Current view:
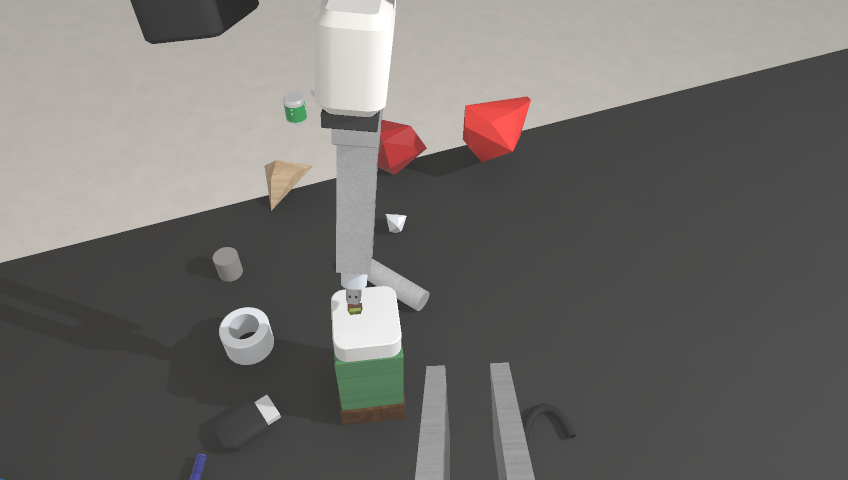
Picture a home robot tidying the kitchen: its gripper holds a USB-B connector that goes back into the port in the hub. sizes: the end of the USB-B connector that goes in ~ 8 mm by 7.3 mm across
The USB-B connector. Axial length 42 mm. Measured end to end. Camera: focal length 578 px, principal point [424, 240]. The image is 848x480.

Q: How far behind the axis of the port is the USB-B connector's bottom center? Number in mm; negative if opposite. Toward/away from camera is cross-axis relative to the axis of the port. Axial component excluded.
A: -1
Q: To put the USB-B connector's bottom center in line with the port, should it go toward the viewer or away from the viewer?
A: Away
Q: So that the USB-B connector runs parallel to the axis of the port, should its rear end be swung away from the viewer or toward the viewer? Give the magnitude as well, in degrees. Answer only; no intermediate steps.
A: Toward, 11 deg
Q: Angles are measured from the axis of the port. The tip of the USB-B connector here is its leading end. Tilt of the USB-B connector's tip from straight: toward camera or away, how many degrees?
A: Toward, 11°
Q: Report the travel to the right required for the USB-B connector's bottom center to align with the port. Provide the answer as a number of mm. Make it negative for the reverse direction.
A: 0
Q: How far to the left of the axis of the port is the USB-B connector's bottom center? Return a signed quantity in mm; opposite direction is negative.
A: 0
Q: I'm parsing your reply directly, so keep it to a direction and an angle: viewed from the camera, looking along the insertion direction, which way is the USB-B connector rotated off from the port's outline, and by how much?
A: clockwise 8°
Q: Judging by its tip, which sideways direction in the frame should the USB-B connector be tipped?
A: Right
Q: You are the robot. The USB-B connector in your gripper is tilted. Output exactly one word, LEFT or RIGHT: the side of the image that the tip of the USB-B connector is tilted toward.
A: LEFT
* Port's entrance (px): [355, 308]
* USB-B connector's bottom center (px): [353, 300]
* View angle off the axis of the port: 35 deg
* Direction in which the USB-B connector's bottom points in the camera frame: [-0.10, 0.80, 0.60]
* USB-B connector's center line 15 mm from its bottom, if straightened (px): [351, 283]
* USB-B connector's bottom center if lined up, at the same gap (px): [353, 298]
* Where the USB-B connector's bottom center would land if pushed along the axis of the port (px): [354, 310]
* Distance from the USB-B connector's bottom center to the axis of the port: 1 mm
